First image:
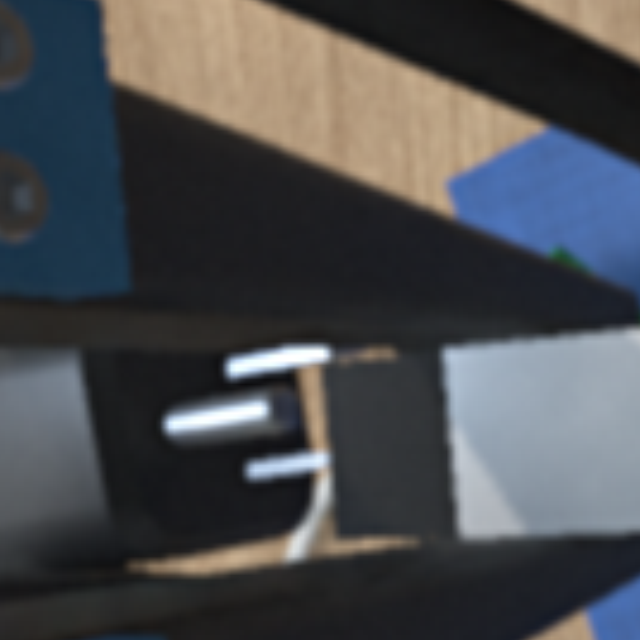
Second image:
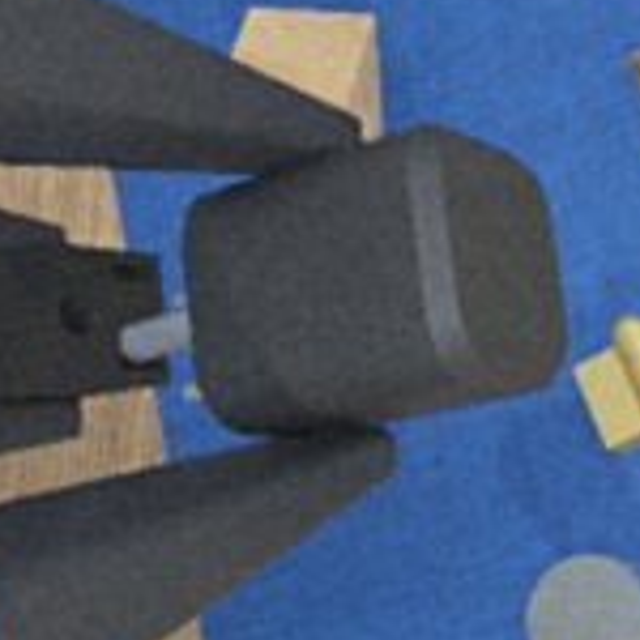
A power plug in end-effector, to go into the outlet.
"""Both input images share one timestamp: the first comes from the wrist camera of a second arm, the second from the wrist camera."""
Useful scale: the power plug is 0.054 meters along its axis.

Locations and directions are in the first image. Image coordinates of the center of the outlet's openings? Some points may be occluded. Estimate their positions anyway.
(402, 447)
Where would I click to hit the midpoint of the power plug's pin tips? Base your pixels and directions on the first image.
(325, 404)
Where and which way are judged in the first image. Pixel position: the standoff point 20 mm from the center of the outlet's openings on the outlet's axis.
(275, 456)
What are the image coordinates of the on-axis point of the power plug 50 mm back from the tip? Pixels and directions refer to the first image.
(33, 454)
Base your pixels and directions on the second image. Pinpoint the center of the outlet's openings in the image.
(109, 316)
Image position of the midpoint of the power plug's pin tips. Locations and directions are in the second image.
(165, 346)
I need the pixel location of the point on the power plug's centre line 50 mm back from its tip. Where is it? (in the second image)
(481, 264)
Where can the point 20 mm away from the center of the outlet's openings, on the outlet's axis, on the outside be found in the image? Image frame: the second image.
(225, 295)
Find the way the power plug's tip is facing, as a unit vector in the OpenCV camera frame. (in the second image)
[-0.90, 0.20, 0.39]
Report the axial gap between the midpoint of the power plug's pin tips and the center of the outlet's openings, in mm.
10.2 mm
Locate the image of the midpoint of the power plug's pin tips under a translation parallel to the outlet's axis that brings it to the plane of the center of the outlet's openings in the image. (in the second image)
(107, 356)
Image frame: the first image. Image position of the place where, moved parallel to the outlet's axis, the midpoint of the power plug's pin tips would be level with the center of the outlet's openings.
(391, 398)
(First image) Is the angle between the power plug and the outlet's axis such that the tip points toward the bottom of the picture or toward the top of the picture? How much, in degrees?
Up, 4°
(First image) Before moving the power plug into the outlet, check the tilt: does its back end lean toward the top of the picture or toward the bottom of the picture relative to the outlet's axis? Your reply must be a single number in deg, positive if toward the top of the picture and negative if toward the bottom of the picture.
-4
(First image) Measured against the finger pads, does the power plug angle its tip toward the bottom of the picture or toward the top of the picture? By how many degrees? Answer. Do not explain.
Up, 8°
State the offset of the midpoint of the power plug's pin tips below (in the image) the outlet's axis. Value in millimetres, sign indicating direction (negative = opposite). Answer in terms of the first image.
-5.7
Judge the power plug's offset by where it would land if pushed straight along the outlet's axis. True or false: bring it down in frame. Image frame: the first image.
True
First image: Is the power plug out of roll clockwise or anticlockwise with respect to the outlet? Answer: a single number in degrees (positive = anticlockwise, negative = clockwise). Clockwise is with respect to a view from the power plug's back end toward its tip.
-3
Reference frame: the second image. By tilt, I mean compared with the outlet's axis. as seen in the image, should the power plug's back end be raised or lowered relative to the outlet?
it should be lowered.
